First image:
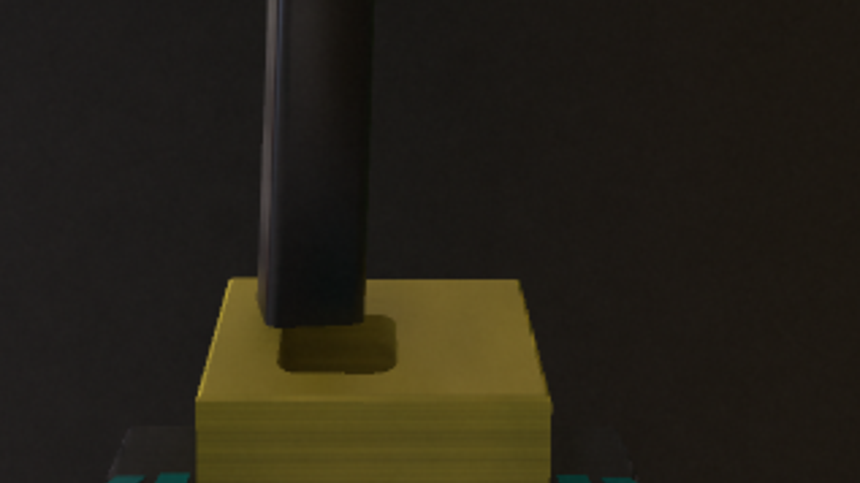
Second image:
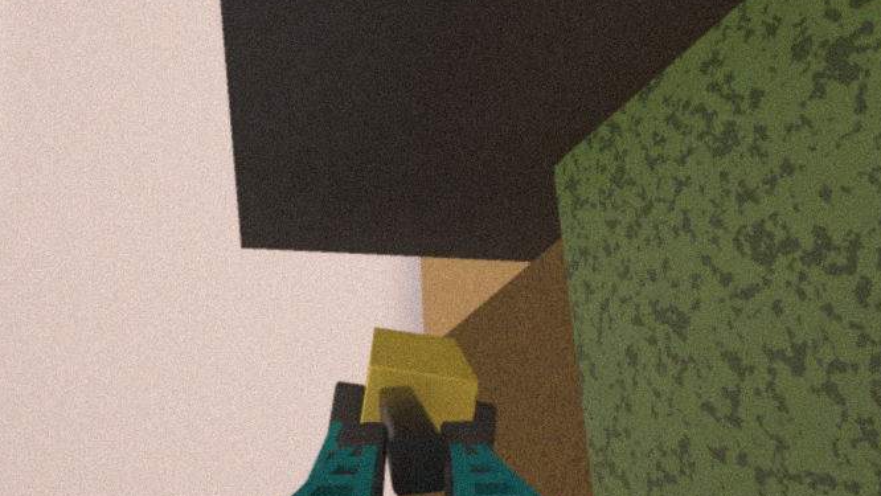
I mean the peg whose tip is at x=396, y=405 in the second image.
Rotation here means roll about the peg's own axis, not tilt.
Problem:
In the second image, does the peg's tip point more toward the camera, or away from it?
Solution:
away
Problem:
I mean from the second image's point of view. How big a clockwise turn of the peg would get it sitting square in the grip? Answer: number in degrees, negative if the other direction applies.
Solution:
+3
